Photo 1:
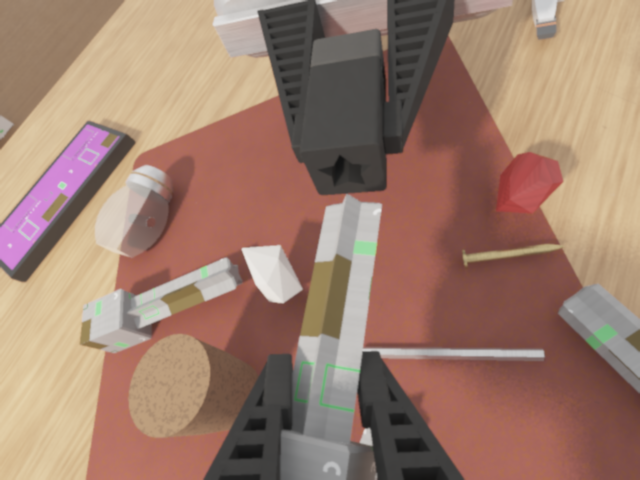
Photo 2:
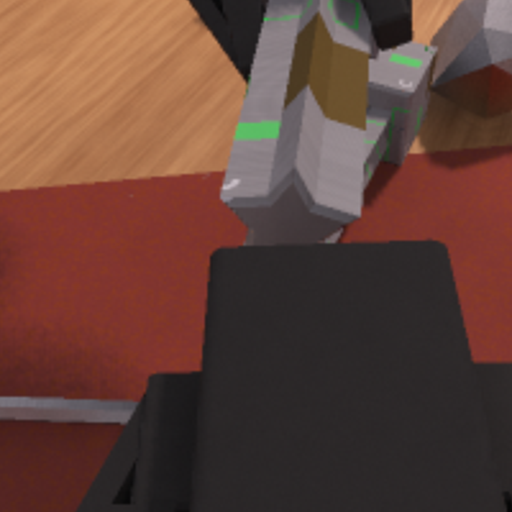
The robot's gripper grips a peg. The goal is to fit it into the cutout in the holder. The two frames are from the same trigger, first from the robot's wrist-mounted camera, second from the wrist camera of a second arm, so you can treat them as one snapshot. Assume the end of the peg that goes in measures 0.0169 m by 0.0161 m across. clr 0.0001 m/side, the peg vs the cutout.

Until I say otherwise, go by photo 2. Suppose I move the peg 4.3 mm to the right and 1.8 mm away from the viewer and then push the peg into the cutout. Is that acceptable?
Not yet. Tilt the peg's tail end 6 deg to the left, pivoting on its leading end. Turn it 7 deg clockwise, as seen from its tail end. Then make that move, and slide it straight in.
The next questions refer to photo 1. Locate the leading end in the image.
(356, 207)
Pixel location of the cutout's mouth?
(345, 172)
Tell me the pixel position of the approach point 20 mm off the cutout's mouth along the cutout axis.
(342, 227)
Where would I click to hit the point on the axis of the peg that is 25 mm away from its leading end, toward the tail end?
(343, 288)
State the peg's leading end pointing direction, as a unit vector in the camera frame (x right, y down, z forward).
[0.18, -0.90, 0.41]
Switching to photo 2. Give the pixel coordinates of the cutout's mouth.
(329, 329)
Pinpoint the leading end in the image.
(287, 229)
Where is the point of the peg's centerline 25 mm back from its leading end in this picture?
(304, 113)
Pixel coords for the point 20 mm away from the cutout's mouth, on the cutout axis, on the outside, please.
(321, 210)
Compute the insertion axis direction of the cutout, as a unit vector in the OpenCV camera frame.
[0.01, 0.54, -0.84]
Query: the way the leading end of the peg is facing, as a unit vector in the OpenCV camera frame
[-0.10, 0.54, -0.83]
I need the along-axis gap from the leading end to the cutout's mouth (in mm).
14.5
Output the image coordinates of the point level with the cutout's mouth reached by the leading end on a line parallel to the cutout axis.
(288, 318)
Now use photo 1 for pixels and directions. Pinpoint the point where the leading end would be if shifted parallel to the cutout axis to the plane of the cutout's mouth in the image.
(357, 168)
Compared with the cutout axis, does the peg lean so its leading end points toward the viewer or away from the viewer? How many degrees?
1 deg toward
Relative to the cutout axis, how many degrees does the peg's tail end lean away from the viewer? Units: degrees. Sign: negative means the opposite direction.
1
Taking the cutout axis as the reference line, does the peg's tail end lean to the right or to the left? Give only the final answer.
Left
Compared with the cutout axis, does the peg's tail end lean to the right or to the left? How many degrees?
6 deg left
